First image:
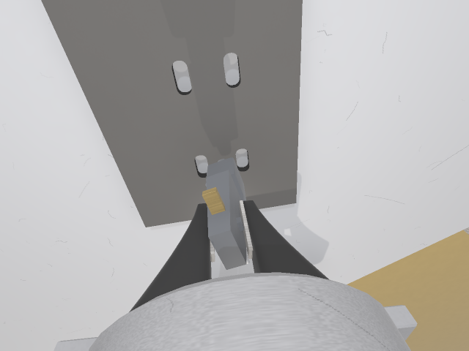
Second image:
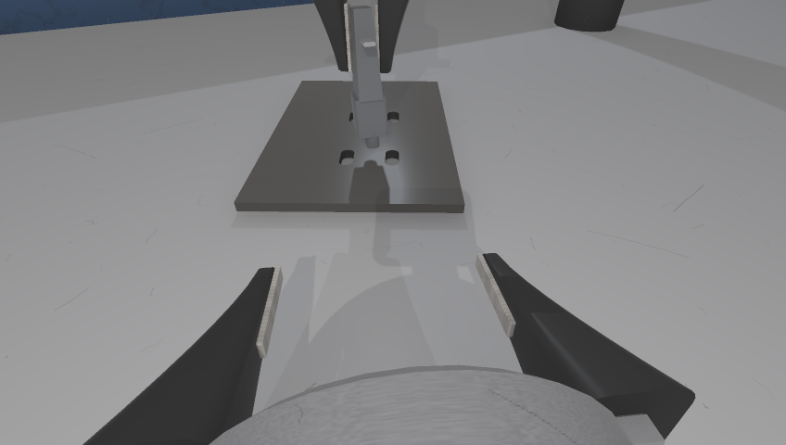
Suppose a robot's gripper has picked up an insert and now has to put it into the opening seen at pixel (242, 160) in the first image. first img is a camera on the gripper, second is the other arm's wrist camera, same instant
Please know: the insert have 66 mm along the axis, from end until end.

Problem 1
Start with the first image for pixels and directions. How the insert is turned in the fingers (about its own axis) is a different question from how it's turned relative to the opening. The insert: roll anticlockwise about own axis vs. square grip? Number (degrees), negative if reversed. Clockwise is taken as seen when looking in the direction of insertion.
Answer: 19
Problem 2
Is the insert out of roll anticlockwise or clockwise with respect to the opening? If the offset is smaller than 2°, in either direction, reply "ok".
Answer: Anticlockwise
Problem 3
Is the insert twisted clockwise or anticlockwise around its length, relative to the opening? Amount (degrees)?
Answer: Anticlockwise, 12°
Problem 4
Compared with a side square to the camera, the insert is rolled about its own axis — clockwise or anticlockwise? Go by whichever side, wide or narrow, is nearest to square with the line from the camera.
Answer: Anticlockwise
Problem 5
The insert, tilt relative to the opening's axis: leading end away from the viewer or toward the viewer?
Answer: Away
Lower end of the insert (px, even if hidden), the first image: (225, 170)
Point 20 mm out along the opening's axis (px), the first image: (247, 178)
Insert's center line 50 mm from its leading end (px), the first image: (227, 223)
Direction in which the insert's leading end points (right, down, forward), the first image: [-0.04, -0.48, 0.88]
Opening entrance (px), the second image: (392, 157)
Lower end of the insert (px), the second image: (371, 143)
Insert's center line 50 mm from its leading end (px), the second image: (363, 45)
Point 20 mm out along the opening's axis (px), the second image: (392, 125)
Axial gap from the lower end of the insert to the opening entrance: 9 mm
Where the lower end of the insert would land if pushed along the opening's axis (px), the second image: (372, 157)
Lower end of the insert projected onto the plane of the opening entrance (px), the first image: (224, 162)
